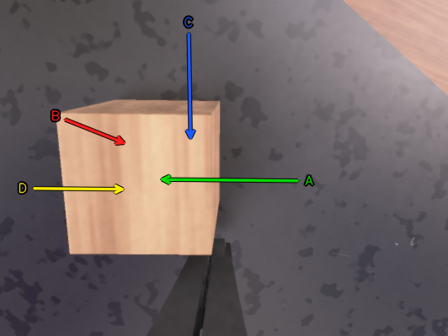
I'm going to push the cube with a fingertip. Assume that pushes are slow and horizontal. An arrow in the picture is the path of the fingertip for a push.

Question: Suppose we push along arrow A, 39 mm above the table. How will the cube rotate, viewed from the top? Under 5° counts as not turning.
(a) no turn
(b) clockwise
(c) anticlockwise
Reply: a

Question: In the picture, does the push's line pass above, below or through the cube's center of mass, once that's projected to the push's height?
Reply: Through it
